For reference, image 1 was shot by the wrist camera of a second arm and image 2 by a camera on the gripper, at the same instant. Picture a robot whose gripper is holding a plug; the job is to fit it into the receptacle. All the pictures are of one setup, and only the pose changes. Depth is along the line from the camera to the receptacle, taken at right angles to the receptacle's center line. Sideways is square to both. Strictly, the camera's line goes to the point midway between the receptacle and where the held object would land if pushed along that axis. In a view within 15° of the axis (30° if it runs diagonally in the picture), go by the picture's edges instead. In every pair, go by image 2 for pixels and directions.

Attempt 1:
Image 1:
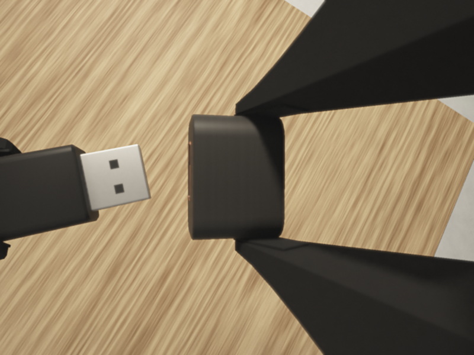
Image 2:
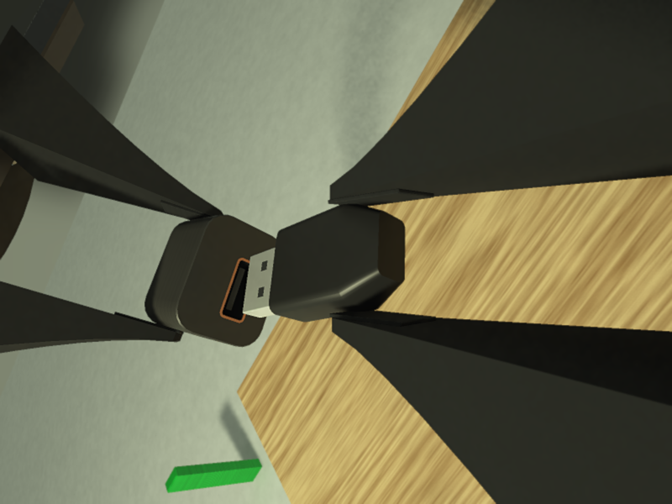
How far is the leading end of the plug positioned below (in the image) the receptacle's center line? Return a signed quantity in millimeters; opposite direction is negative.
-0.9
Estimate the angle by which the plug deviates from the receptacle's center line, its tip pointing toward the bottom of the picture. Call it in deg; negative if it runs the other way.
12

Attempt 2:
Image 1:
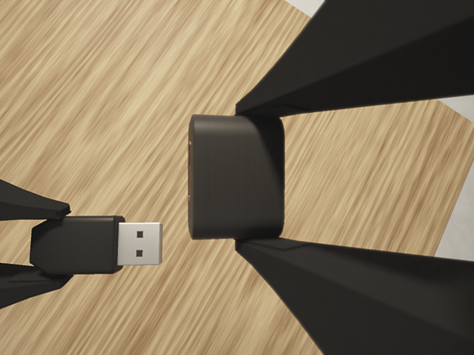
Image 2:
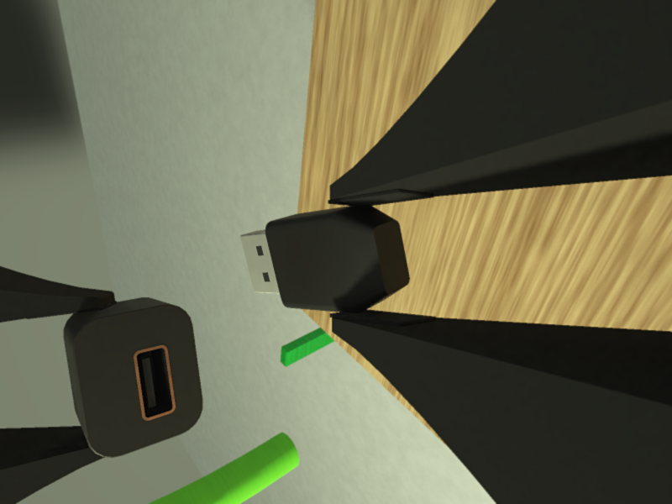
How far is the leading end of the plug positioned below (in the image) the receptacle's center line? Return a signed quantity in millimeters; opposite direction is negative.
-28.5
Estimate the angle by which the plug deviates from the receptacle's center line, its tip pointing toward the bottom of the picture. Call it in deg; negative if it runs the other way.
5

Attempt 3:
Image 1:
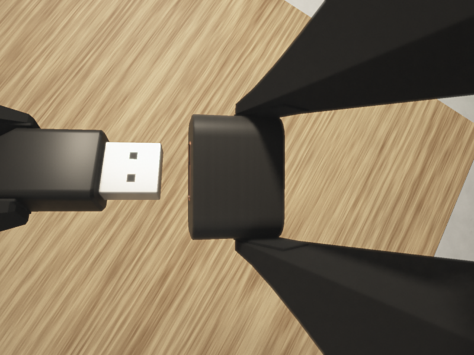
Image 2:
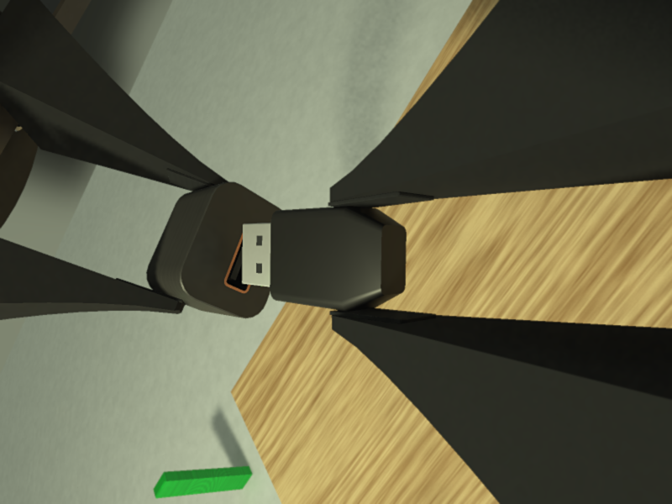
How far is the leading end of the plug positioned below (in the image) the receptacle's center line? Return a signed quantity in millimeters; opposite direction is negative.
-1.3
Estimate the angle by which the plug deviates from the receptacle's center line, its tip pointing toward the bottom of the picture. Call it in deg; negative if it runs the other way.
-3

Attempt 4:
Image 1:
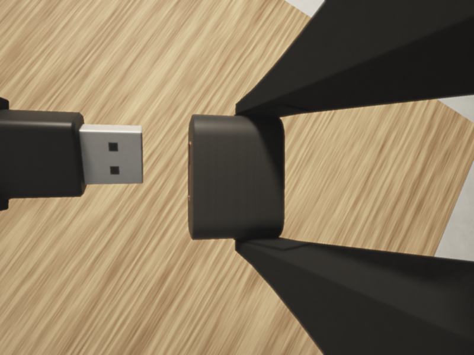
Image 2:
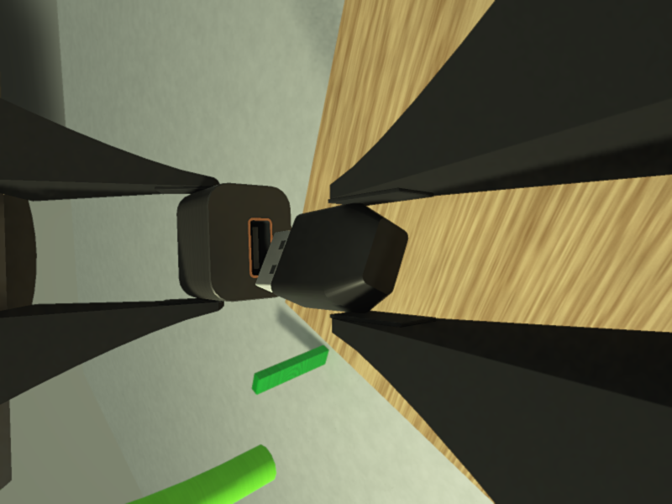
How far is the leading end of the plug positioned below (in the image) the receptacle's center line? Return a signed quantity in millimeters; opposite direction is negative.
3.3
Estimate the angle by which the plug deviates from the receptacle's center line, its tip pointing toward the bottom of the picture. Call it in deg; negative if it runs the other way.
1
